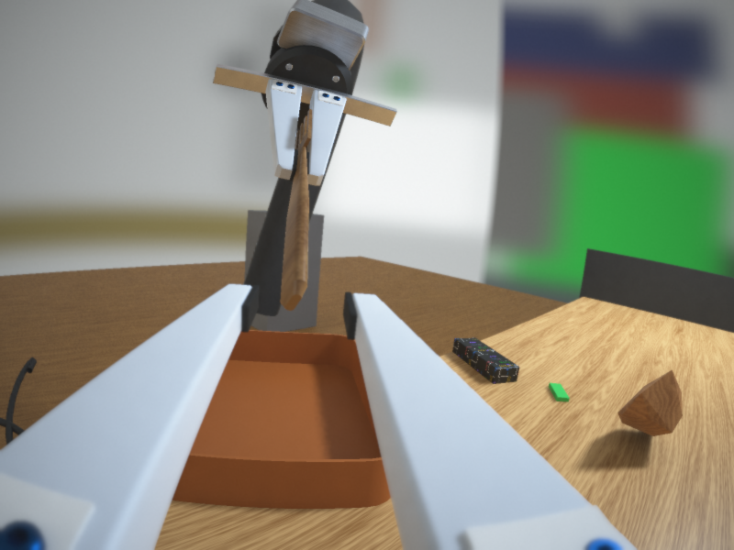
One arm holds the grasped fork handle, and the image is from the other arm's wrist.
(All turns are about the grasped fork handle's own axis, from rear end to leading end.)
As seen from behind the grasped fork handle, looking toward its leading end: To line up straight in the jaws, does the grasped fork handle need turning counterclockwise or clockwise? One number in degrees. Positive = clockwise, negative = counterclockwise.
9.9

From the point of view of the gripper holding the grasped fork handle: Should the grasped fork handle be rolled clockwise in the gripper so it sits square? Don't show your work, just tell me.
yes

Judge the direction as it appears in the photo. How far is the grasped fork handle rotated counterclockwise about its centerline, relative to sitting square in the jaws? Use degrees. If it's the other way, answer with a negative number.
-9.9
